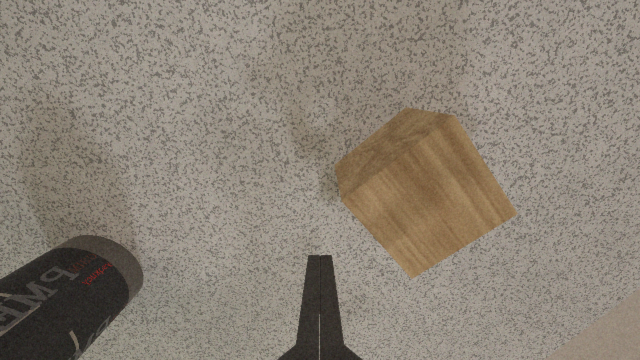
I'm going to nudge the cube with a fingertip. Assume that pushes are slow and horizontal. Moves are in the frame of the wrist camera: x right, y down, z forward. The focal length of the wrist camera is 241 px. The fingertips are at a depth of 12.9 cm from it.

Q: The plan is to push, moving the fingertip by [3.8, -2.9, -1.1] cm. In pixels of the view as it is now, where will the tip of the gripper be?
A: [397, 212]

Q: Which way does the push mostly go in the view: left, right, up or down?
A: right

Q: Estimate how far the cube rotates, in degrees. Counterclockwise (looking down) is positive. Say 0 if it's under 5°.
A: 0

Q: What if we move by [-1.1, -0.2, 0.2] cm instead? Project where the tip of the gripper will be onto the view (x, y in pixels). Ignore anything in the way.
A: [299, 258]

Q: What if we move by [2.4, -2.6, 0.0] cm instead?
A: [365, 216]
